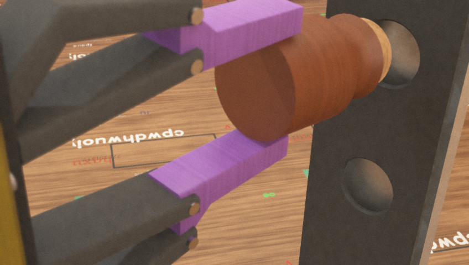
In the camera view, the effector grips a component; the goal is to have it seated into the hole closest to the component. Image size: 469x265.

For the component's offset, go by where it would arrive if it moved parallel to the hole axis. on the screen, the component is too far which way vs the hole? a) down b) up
b

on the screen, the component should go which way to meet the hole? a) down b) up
a
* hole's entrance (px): (388, 54)
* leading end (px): (363, 52)
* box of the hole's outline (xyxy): [359, 21, 418, 86]
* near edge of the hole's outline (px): (414, 41)
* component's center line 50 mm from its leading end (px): (279, 77)
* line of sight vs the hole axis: 36 degrees
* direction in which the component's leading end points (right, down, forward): [0.74, -0.27, 0.62]
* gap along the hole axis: 15.3 mm
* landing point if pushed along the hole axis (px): (383, 42)
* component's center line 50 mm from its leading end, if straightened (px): (284, 89)
